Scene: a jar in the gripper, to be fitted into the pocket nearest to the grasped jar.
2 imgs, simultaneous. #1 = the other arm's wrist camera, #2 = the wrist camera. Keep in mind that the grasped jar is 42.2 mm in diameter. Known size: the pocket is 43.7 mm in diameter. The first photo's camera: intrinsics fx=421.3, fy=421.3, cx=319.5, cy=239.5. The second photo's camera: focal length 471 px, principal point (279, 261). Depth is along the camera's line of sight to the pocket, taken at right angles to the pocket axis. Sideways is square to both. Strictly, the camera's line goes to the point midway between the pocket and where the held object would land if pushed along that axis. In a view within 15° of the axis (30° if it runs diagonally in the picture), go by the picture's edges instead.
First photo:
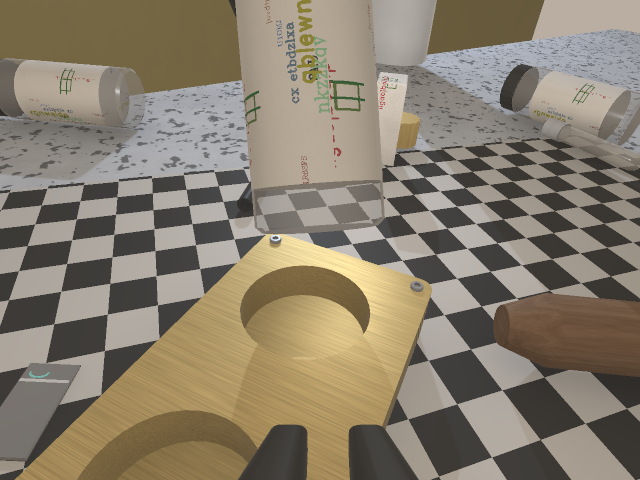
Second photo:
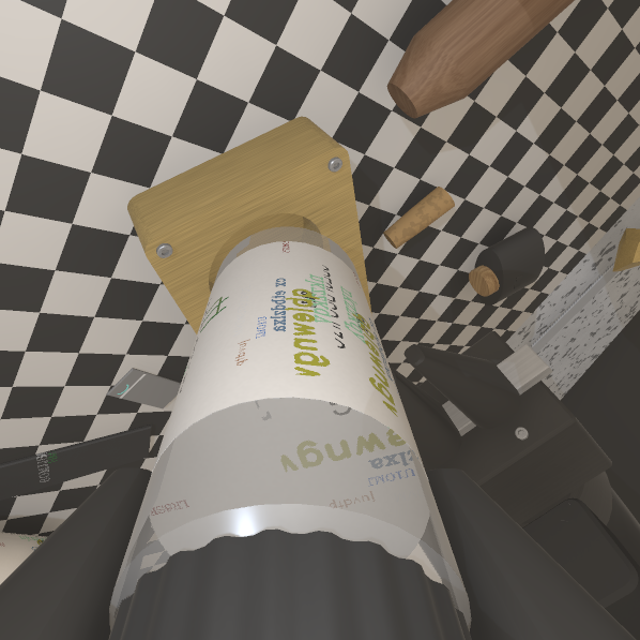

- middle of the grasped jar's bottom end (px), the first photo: (320, 228)
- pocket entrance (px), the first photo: (305, 306)
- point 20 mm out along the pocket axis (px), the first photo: (307, 260)
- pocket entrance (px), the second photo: (268, 267)
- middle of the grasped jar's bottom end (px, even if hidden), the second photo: (287, 292)
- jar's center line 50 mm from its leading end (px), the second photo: (287, 407)
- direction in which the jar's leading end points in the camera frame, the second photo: [0.01, -0.39, 0.92]
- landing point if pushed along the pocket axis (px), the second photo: (254, 245)
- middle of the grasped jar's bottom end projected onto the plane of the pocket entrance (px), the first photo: (316, 283)

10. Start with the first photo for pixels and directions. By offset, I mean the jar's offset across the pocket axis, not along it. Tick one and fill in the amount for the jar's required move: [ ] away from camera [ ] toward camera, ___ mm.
Toward camera, 12.0 mm

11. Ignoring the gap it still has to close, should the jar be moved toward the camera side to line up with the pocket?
Yes

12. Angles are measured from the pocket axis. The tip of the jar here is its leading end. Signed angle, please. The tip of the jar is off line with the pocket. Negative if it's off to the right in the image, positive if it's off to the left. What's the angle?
-8°

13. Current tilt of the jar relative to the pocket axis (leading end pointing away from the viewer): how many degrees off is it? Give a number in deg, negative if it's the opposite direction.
-31

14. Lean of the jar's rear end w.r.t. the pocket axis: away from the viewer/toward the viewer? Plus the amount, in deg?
away, 31°
